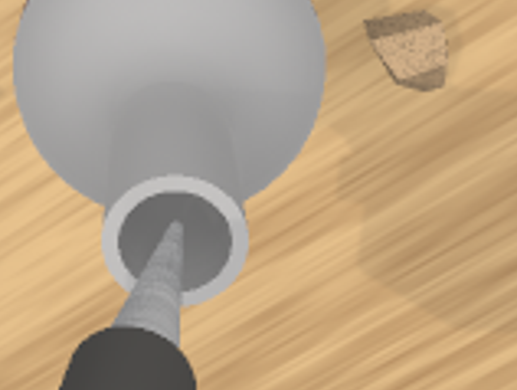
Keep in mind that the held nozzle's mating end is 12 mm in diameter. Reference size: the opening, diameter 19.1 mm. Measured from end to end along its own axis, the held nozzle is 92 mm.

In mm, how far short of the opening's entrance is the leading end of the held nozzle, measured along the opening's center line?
2 mm

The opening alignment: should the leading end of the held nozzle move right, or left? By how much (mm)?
0 mm

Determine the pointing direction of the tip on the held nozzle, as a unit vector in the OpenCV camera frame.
[0.18, -0.35, 0.92]

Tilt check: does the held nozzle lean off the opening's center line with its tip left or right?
right

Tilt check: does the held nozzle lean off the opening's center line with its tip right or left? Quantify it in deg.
right, 9 degrees

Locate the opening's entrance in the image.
x=174, y=242

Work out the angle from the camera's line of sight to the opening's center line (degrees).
28 degrees

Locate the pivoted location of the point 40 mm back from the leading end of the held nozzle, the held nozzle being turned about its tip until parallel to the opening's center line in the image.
x=182, y=365

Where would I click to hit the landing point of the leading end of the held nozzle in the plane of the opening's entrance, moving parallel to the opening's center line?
x=176, y=221

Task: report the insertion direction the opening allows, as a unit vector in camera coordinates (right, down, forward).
[0.03, -0.35, 0.94]

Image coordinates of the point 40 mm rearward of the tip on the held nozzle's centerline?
x=136, y=364

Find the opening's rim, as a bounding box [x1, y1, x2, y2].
[118, 191, 231, 292]

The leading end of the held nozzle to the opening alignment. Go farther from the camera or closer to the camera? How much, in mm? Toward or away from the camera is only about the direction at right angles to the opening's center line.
farther, 4 mm
